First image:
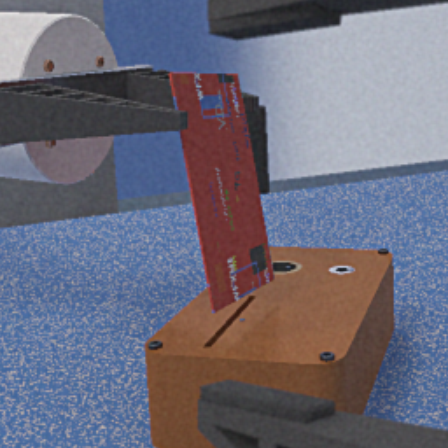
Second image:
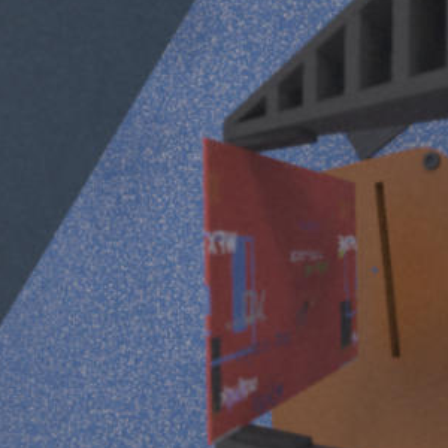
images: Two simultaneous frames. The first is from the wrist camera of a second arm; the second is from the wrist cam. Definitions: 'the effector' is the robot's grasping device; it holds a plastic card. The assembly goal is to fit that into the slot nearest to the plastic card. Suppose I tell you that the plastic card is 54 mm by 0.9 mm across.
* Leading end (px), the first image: [246, 295]
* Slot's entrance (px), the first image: [231, 319]
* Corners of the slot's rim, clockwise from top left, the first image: [249, 295], [256, 296], [210, 347], [202, 347]
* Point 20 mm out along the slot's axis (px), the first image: [229, 269]
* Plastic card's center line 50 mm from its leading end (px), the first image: [223, 166]
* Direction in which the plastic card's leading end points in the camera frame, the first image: [0.17, 0.98, 0.03]
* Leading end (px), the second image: [355, 270]
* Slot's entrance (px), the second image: [387, 268]
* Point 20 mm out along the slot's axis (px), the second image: [357, 265]
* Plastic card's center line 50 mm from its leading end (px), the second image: [289, 280]
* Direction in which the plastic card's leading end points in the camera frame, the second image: [0.41, -0.02, 0.91]
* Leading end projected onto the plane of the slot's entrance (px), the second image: [369, 272]
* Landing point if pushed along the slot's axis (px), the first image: [247, 320]
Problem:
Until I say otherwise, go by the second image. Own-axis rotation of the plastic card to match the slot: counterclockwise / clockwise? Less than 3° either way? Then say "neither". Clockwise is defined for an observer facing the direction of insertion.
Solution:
Counterclockwise
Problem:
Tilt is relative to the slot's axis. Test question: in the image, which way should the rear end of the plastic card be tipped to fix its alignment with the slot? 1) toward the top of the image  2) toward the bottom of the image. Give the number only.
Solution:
1
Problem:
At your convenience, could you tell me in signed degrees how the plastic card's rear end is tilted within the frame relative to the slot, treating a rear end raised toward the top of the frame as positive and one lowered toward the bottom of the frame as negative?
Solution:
-4°
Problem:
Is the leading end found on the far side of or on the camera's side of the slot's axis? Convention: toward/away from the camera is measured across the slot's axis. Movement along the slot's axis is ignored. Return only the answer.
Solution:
Far side
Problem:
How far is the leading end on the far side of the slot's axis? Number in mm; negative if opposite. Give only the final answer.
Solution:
+6
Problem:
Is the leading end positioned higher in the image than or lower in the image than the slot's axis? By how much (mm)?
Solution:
Lower, 2 mm
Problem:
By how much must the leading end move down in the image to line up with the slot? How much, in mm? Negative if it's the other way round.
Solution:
-2
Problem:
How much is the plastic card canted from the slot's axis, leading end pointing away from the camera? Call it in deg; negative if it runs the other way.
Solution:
+11
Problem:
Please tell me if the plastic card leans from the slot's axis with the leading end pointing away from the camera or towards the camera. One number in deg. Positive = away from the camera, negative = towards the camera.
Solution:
+11
